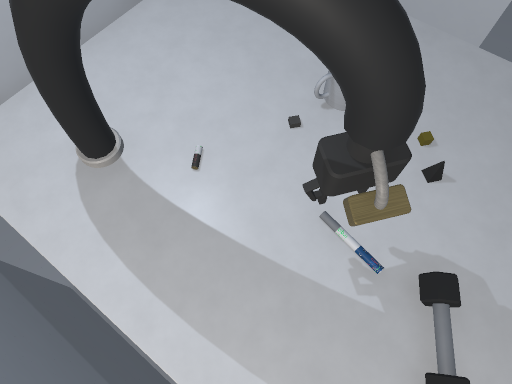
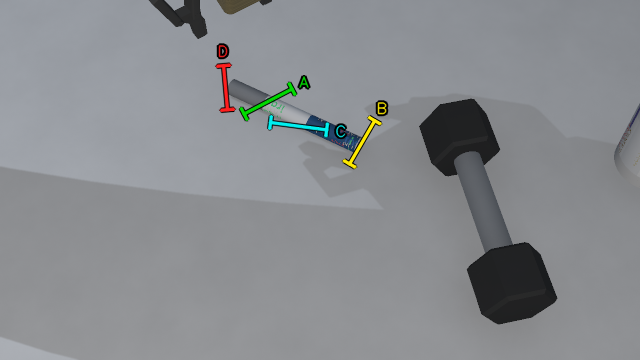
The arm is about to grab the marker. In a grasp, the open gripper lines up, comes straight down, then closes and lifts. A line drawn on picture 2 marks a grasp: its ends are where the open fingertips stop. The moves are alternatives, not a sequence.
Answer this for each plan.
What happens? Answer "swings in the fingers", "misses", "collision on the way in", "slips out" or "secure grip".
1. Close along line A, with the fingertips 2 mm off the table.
secure grip
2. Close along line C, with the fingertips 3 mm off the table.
collision on the way in
